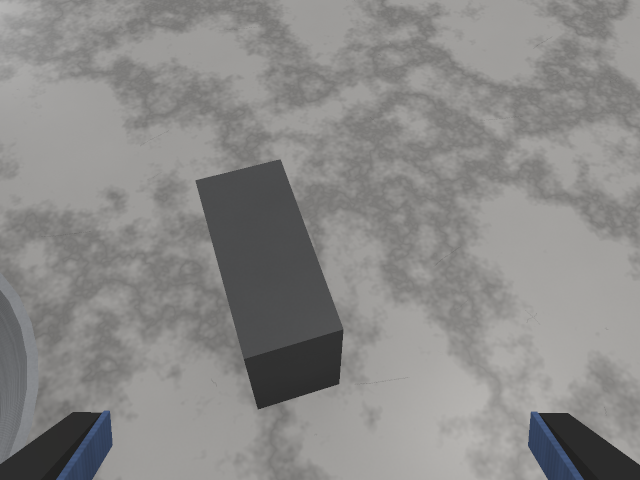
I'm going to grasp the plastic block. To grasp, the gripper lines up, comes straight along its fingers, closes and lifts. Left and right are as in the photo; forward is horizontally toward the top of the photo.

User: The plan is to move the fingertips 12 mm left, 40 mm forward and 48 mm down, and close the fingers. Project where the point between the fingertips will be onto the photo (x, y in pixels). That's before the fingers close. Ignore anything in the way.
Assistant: (286, 349)

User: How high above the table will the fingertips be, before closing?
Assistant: 30 mm

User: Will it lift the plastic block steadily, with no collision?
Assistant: Yes
